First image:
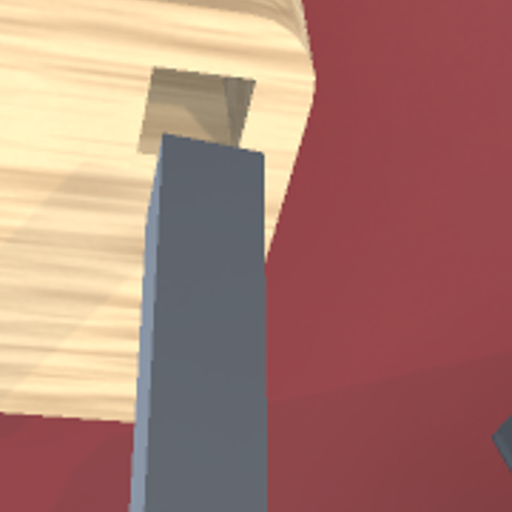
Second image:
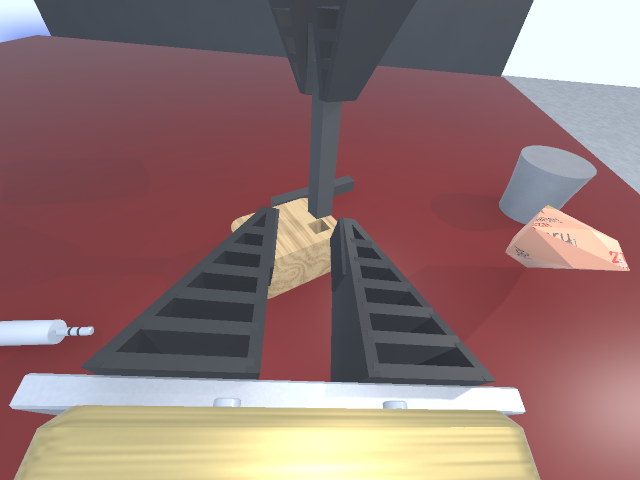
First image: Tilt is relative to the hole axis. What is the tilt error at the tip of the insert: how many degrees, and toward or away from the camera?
6° away from the camera

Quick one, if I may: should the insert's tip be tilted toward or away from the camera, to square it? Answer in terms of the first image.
Toward

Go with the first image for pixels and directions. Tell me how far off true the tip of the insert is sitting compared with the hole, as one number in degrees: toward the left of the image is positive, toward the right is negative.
-5°

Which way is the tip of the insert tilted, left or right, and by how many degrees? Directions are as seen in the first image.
Right, 5 degrees
